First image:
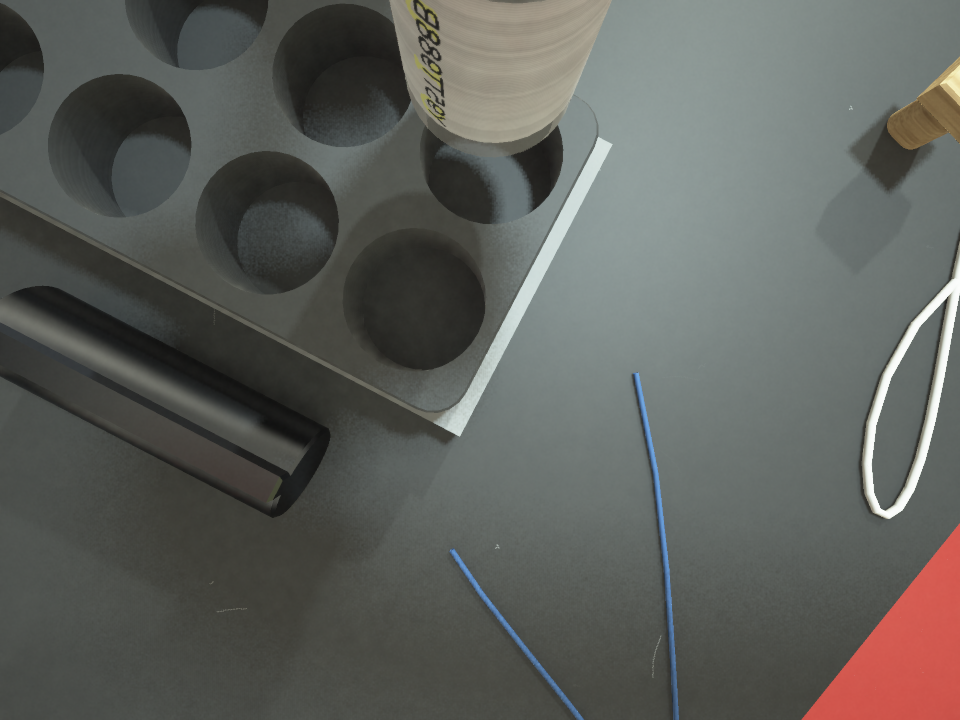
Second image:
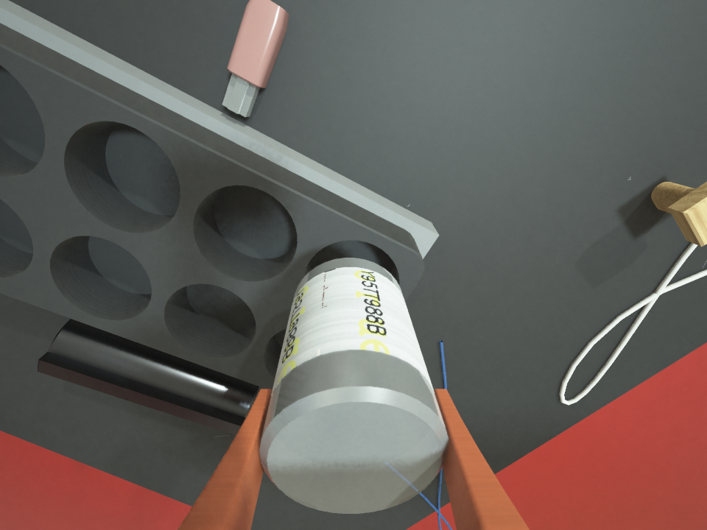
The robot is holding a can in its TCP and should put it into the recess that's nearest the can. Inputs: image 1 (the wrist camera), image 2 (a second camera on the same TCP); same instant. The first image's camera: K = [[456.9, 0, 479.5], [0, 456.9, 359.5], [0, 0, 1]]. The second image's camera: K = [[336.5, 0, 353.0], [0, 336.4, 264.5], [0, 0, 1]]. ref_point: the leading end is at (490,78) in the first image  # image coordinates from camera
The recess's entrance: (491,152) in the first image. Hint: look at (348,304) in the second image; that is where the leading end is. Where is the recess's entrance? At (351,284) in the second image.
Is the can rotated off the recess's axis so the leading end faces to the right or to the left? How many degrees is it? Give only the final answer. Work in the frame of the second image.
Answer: 2 deg left

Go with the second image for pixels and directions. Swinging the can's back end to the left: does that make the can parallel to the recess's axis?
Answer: yes

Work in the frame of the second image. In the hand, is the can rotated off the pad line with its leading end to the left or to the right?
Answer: left

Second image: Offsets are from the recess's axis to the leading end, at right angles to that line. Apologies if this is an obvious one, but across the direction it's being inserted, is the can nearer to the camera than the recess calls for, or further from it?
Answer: nearer

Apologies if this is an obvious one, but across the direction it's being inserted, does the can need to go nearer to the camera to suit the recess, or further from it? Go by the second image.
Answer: further

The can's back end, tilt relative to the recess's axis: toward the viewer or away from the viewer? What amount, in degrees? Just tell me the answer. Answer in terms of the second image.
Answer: 0 deg

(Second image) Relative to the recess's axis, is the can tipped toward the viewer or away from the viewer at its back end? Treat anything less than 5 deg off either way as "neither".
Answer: neither
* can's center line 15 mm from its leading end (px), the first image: (494,36)
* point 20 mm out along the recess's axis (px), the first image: (493,118)
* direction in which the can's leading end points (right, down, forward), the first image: [-0.04, 0.00, 1.00]
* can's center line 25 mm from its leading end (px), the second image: (350,346)
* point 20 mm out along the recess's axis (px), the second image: (351,308)
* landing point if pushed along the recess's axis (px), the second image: (349,272)
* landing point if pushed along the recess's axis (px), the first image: (488,131)

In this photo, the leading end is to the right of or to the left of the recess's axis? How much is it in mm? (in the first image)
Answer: 1 mm left

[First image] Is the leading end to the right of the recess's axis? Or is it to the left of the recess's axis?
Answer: left
